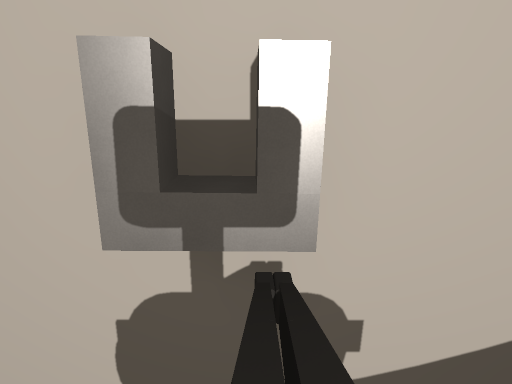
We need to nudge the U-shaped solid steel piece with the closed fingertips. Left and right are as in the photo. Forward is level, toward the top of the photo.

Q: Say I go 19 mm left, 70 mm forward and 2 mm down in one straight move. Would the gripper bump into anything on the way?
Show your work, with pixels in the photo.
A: Path of the gripper's tip: (272, 287) to (226, 129)
Height above the table: 19 mm to 17 mm
After 16 mm, a finger hits the U-shaped solid steel piece at (244, 250).
Answer: Yes.
